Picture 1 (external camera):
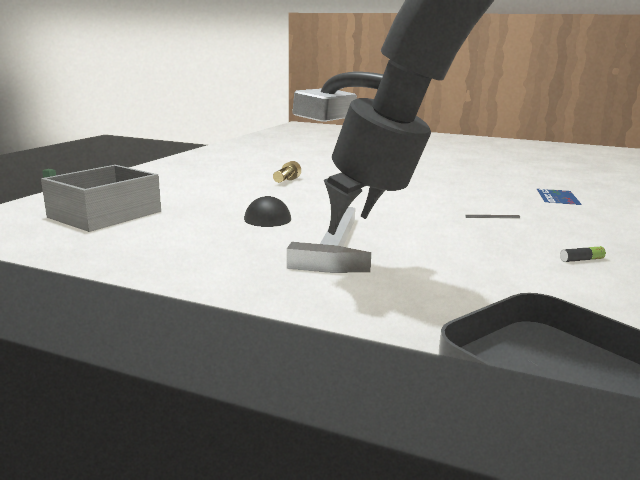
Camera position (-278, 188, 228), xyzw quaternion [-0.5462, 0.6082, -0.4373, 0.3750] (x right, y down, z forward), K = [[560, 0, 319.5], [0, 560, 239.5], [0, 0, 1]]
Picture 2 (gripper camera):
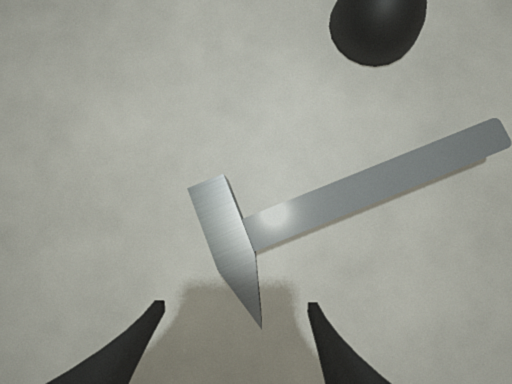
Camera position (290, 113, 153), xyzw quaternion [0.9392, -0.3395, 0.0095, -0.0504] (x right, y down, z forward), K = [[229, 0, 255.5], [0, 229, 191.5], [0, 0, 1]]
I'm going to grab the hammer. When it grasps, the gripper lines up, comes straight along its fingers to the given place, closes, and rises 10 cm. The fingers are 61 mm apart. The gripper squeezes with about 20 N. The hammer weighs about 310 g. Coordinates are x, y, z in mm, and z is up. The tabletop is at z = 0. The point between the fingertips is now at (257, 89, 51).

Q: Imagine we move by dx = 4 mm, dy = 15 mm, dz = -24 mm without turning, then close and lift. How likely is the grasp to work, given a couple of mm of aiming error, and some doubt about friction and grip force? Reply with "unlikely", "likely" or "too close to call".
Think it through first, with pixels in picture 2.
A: Open fingertips: (173, 260) and (286, 261)
Their height above the table: 27 mm
Way in: clear.
Between the pads: nothing. They close 3 mm short of it.
Answer: unlikely
